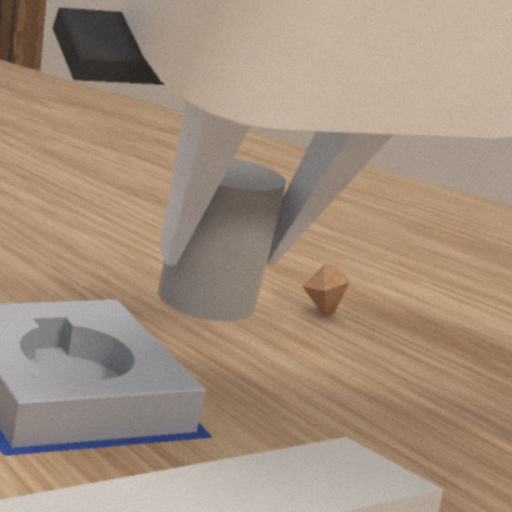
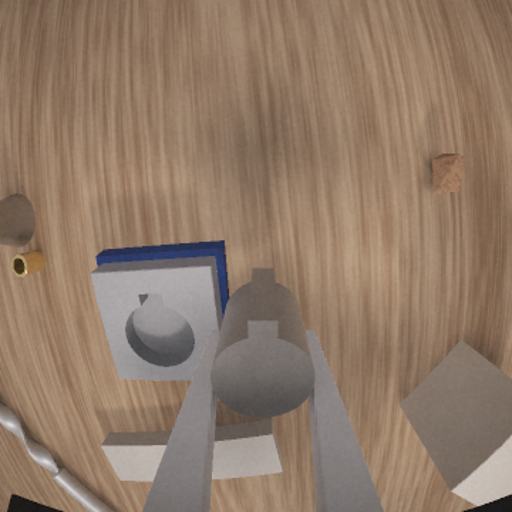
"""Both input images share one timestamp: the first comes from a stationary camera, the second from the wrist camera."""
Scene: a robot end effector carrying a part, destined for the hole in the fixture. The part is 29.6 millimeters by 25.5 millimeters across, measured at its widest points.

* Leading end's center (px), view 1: (206, 299)
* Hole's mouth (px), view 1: (77, 351)
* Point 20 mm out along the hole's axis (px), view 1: (90, 276)
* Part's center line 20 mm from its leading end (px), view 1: (221, 228)
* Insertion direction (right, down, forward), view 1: [-0.11, 0.91, 0.41]
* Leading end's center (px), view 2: (263, 315)
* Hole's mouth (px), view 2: (159, 337)
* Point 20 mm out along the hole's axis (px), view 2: (143, 367)
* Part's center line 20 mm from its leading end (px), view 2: (262, 348)
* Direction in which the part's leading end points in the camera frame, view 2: [0.00, -0.31, 0.95]
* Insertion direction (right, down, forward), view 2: [0.00, -0.31, 0.95]
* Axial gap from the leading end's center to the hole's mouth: 7 mm
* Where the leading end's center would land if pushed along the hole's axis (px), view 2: (263, 306)
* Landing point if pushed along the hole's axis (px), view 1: (200, 323)

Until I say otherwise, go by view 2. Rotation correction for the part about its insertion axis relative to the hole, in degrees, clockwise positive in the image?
-4

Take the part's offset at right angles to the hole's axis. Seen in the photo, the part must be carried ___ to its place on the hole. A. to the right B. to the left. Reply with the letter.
B

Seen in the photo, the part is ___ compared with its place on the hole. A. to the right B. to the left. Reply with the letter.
A

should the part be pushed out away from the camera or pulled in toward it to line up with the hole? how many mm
pushed out away from the camera, 26 mm
